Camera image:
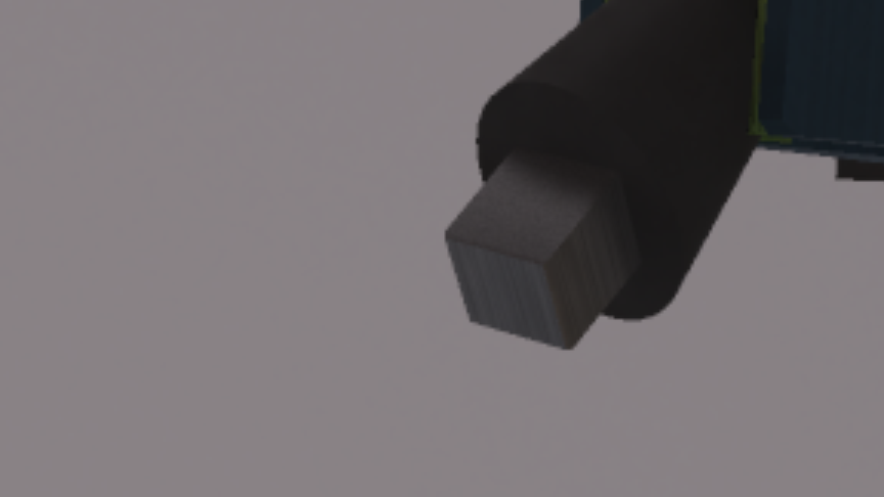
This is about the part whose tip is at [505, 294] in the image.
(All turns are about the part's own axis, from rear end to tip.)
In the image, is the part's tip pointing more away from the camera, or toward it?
toward

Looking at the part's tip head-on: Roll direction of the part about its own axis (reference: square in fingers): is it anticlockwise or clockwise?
clockwise
